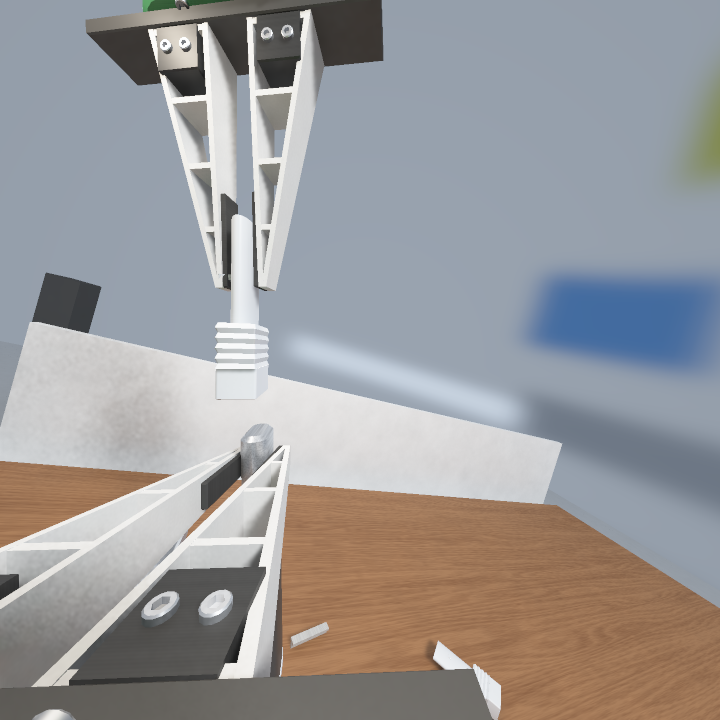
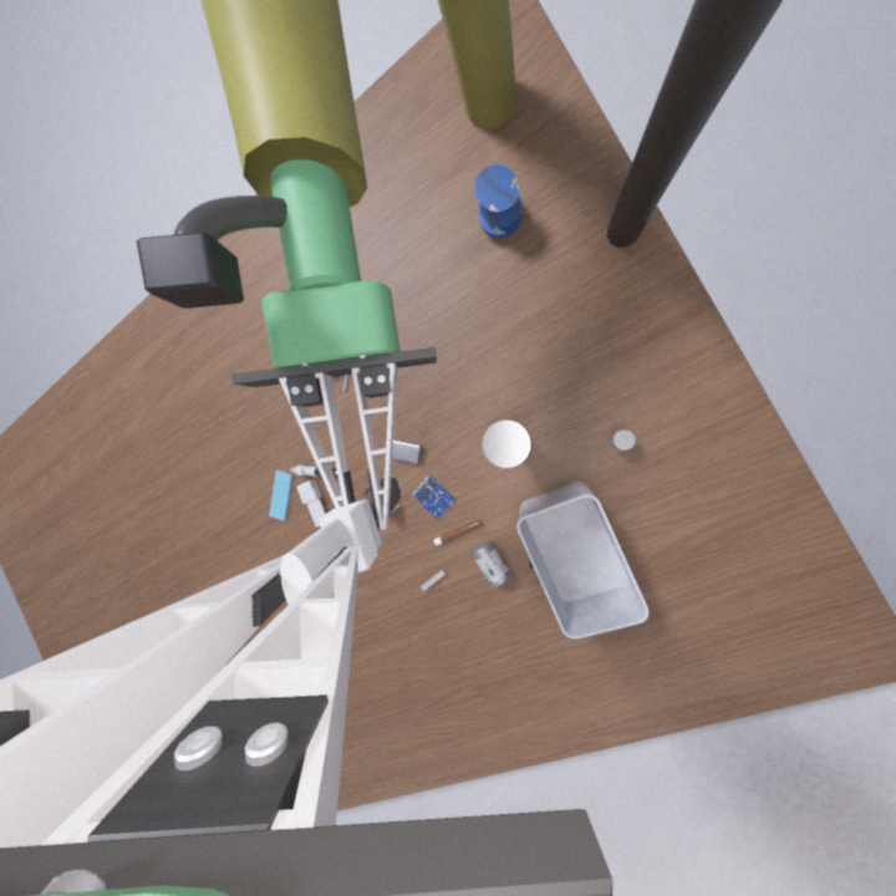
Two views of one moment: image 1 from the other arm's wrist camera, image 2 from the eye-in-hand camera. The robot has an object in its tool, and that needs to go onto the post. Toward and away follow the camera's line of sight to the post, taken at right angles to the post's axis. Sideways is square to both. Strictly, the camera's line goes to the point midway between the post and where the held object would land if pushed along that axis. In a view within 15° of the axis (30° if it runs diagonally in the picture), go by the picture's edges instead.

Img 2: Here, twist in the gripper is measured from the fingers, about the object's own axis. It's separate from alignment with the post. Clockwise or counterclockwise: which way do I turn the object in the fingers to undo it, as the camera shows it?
clockwise
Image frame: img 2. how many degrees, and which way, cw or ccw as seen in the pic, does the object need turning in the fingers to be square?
16° cw
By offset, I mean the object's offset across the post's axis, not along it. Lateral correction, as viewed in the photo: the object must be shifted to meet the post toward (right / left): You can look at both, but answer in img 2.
Left
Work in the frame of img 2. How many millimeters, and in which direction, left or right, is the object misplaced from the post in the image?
5.0 mm, right
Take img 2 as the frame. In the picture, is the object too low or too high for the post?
It's too high in the picture.
